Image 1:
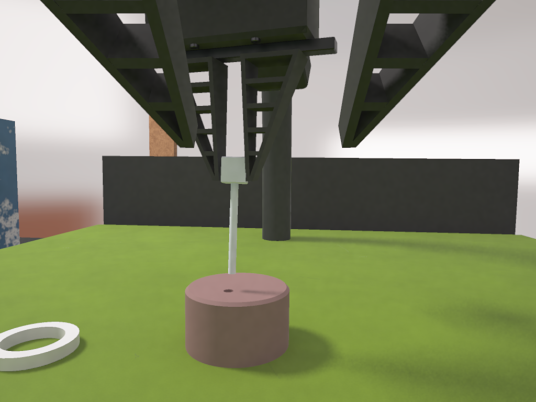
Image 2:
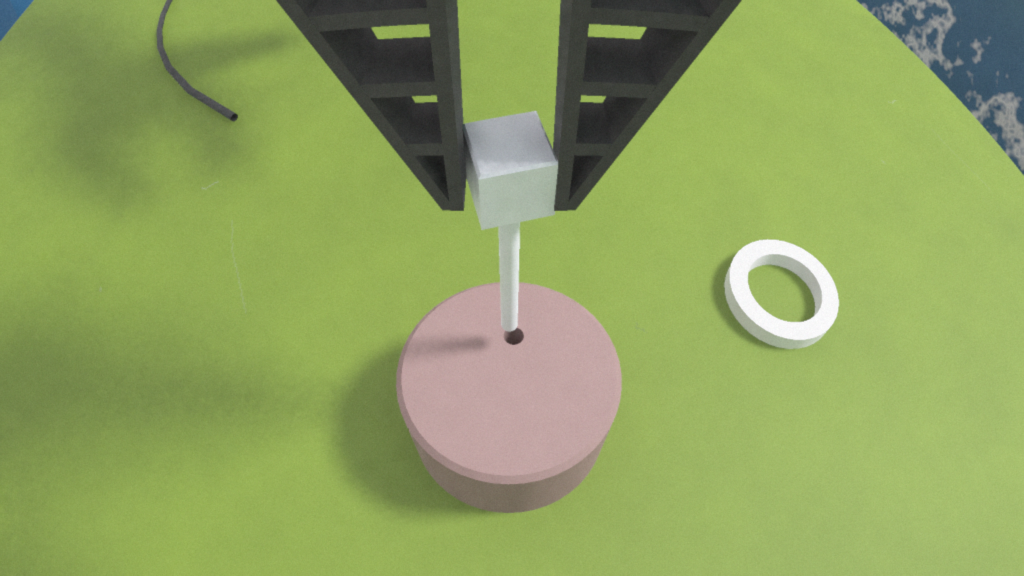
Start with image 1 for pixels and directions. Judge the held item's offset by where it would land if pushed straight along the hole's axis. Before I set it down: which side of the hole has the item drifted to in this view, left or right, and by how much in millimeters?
Right, 1.9 millimeters
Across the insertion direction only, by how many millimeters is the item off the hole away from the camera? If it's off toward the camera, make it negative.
+1.4 mm
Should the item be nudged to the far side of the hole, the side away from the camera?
No
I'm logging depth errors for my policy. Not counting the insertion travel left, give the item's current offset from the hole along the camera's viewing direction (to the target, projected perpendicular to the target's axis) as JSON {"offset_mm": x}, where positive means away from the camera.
{"offset_mm": 1.4}
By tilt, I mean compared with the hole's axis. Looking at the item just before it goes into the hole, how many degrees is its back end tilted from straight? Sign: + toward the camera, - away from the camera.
-3°
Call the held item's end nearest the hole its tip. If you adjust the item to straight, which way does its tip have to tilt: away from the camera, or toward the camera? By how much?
Away from the camera, 3 degrees
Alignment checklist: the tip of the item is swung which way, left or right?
left
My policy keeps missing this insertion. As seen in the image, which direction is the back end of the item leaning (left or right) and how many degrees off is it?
Right, 2 degrees
